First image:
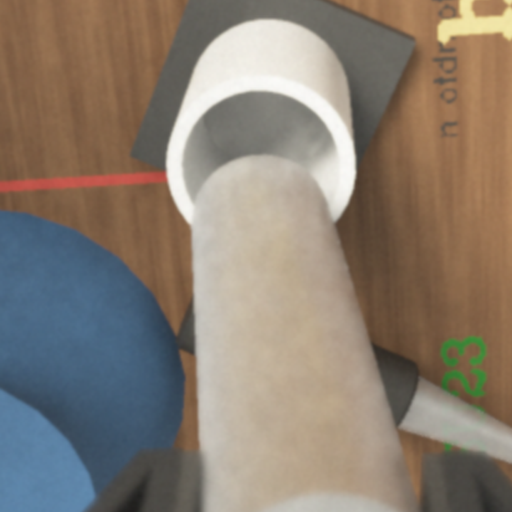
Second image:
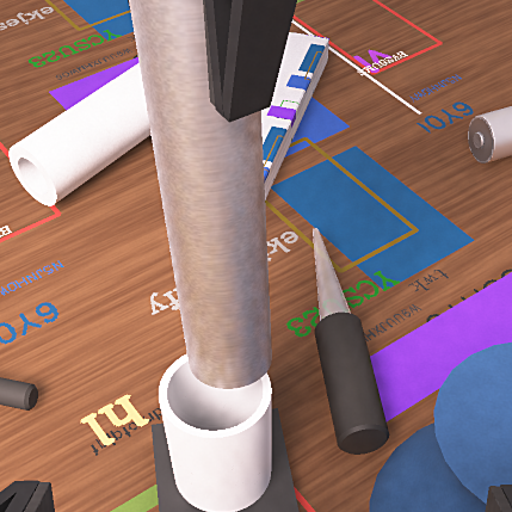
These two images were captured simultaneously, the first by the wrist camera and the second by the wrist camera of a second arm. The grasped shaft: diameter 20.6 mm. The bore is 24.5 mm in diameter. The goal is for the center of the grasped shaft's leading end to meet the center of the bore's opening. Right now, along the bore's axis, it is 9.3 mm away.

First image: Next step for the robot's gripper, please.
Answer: Tilt the grasped shaft's rear end 6° left, pivoting on its tip. Move the grasped shaft 0.005 m towards the camera. Then push it straight in.
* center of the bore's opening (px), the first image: [260, 168]
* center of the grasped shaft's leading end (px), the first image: [261, 221]
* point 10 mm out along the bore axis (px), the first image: [258, 189]
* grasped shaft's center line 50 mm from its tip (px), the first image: [287, 380]
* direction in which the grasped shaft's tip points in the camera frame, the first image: [-0.09, -0.47, 0.88]
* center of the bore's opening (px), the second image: [215, 390]
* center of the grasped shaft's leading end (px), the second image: [230, 358]
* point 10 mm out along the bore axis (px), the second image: [212, 365]
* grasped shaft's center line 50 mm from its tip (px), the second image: [211, 177]
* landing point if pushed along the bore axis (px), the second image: [231, 381]
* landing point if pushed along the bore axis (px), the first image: [263, 200]
